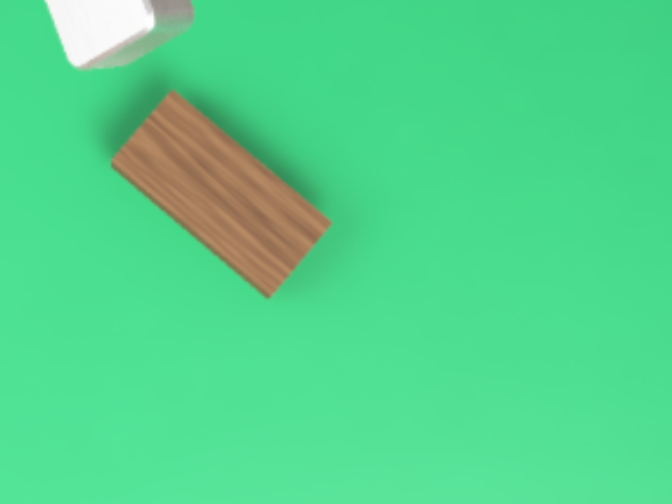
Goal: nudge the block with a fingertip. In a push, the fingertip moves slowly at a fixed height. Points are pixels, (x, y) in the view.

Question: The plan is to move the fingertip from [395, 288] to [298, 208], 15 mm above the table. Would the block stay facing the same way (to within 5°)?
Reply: No.
